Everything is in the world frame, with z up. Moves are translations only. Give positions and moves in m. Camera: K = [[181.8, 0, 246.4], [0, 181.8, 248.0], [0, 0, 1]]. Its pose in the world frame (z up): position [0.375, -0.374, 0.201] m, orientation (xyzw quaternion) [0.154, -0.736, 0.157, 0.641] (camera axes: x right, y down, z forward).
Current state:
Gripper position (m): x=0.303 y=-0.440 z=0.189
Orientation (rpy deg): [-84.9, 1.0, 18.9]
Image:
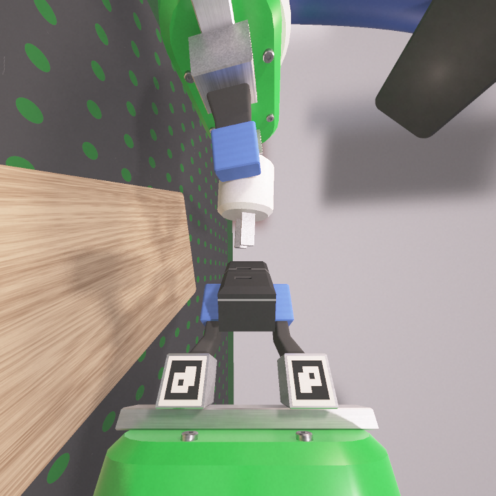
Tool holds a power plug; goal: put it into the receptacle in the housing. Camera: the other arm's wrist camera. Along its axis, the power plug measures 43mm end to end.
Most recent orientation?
[-84.9, 1.0, 18.9]
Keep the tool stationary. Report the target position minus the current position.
x=0.000 y=0.000 z=0.000
